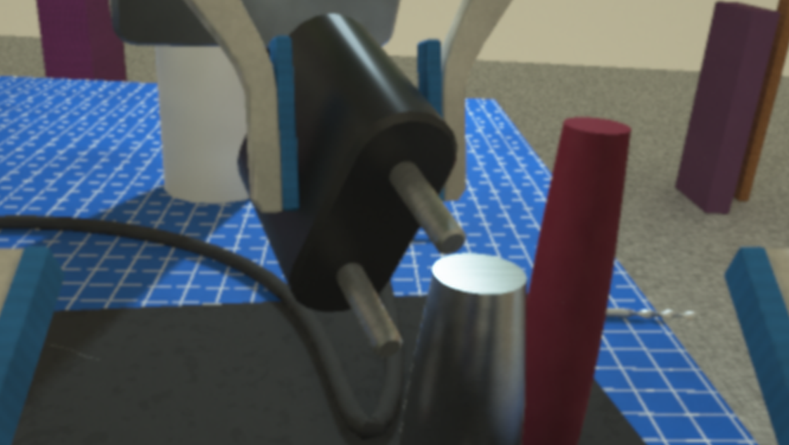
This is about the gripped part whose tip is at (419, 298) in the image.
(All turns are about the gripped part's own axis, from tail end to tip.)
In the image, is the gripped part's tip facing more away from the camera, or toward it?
Toward
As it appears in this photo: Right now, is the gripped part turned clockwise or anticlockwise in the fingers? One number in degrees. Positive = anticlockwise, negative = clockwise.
-18
